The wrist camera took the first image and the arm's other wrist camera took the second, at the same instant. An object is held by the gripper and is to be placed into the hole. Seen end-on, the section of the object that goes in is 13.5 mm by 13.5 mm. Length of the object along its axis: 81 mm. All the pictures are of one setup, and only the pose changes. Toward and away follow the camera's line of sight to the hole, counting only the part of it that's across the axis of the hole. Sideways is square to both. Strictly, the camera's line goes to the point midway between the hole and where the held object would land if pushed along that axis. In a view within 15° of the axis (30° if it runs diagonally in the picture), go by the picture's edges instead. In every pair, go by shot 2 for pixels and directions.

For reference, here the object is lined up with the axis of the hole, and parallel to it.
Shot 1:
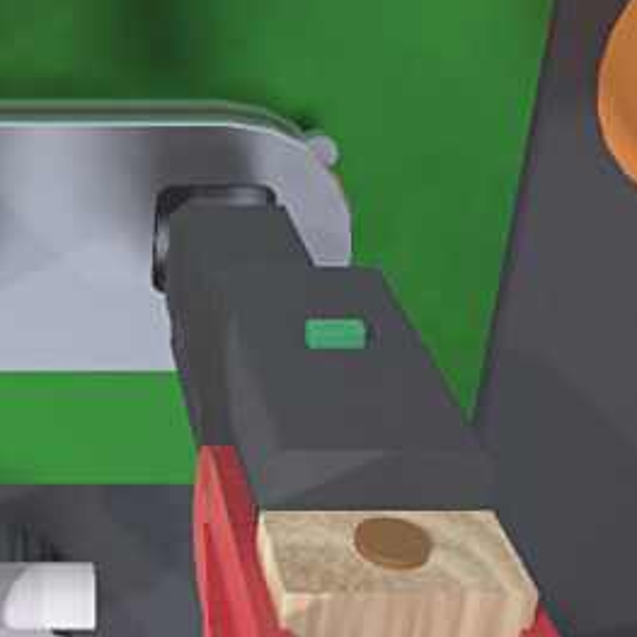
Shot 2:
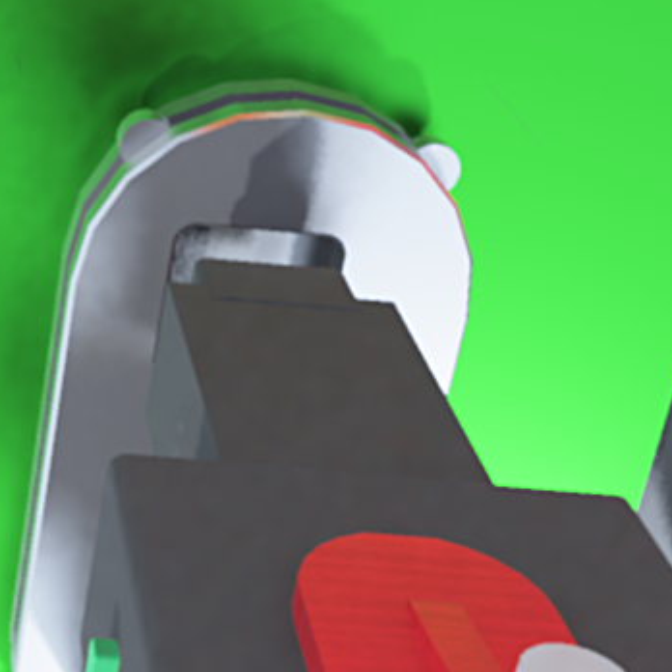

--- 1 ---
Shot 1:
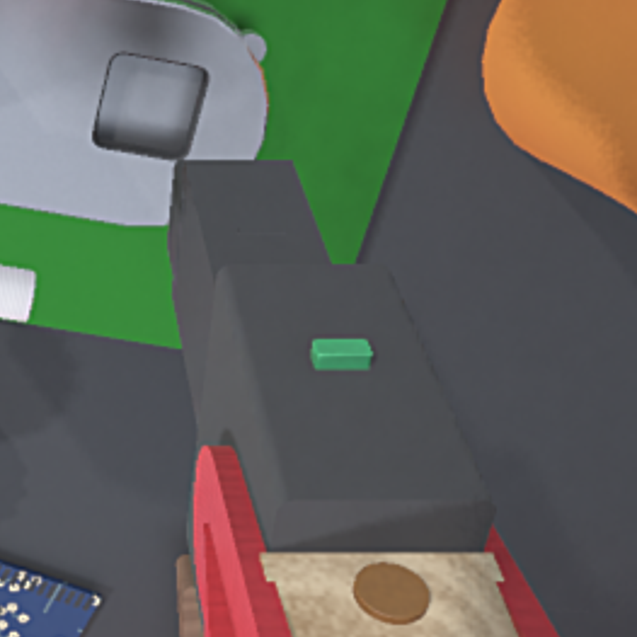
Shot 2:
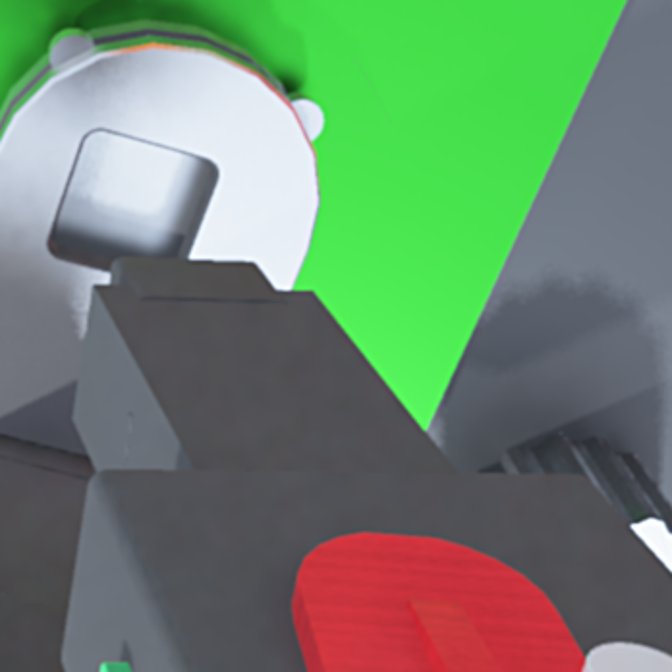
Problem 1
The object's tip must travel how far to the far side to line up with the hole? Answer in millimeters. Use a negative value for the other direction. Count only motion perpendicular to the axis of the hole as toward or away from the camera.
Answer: 4.9
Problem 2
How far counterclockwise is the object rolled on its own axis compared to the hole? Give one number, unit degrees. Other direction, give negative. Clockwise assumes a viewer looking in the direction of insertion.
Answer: 11

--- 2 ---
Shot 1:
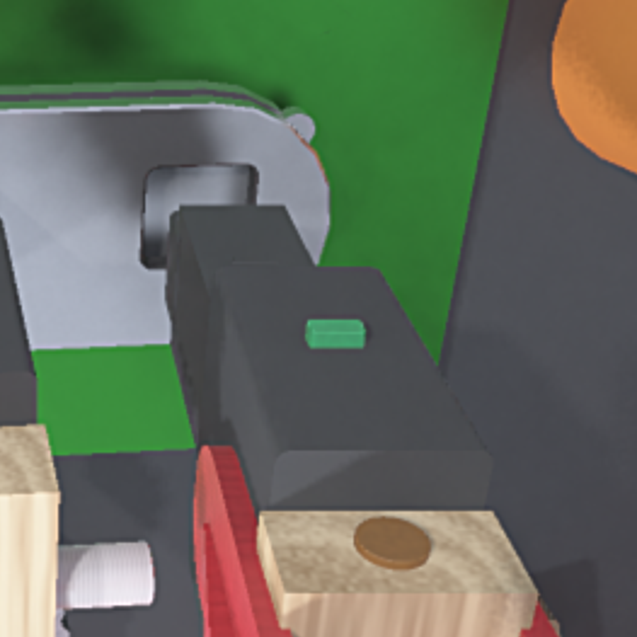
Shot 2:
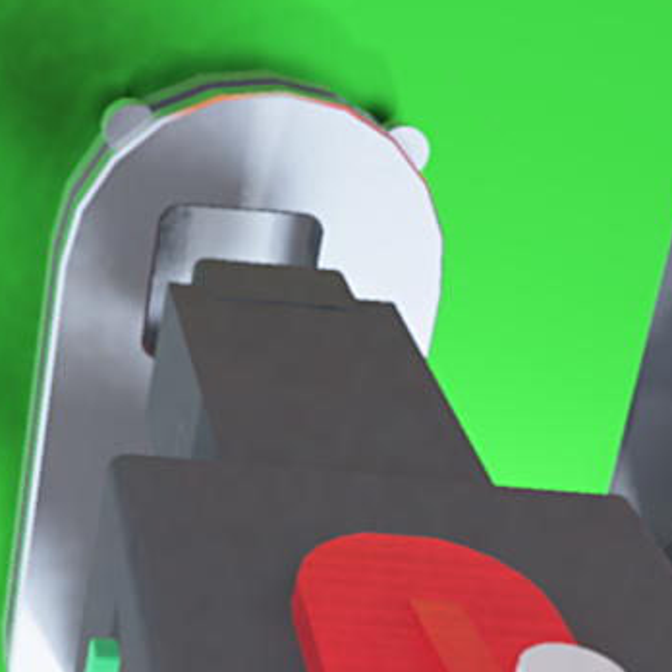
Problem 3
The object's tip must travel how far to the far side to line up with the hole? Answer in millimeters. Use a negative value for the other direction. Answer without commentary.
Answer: 0.0
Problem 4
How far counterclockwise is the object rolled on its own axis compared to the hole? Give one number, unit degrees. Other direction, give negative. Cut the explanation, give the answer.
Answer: 0
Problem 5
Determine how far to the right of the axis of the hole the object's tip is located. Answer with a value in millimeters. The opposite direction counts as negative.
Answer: 0.0

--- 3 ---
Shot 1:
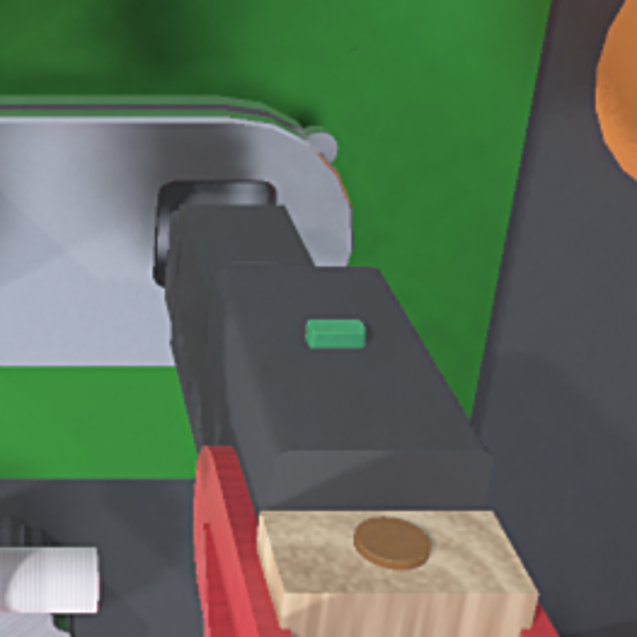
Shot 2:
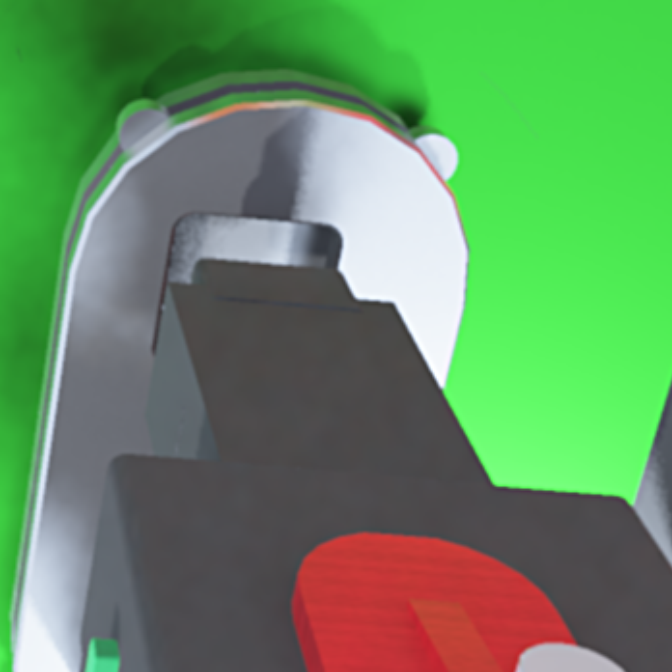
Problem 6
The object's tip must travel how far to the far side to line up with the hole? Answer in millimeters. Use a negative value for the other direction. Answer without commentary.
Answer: -0.3
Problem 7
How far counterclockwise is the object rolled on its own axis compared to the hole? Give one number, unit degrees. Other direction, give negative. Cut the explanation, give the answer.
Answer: 0
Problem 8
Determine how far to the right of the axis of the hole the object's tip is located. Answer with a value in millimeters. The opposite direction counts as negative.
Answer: -0.2

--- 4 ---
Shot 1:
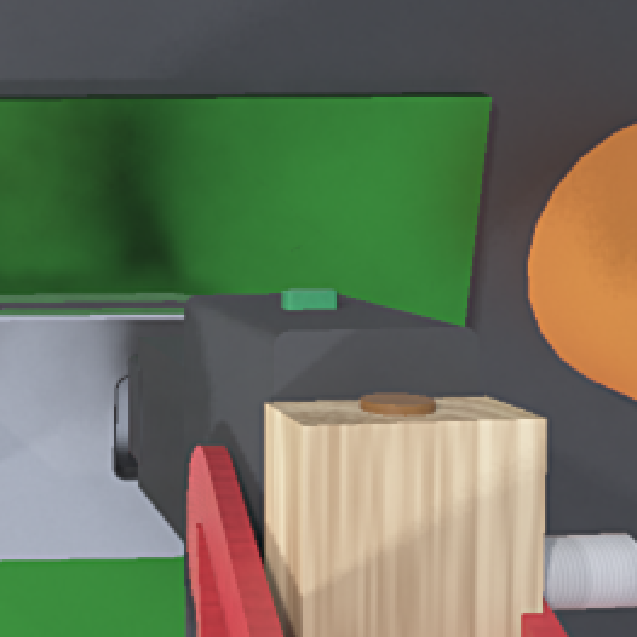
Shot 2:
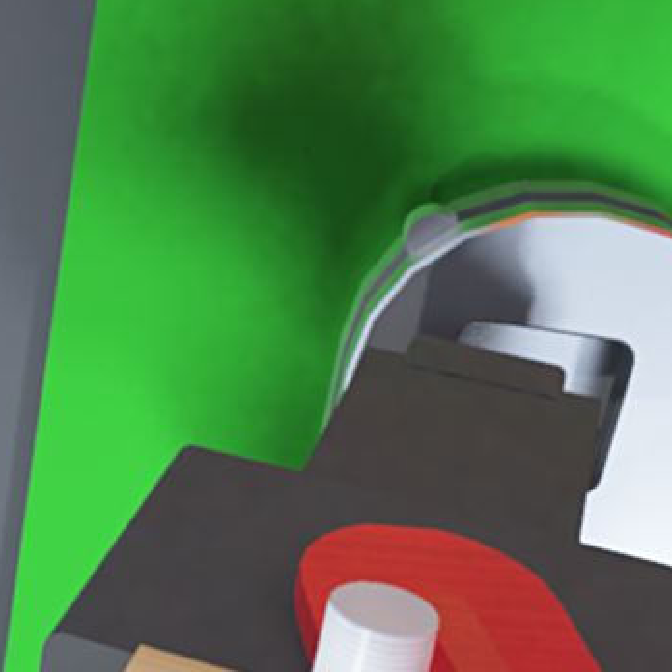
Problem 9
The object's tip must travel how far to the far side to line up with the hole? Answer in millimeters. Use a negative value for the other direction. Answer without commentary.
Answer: 2.5
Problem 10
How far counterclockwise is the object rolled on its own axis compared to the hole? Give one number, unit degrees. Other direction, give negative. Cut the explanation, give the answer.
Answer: 0
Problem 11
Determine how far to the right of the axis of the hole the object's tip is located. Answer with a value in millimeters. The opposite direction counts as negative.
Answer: -4.7
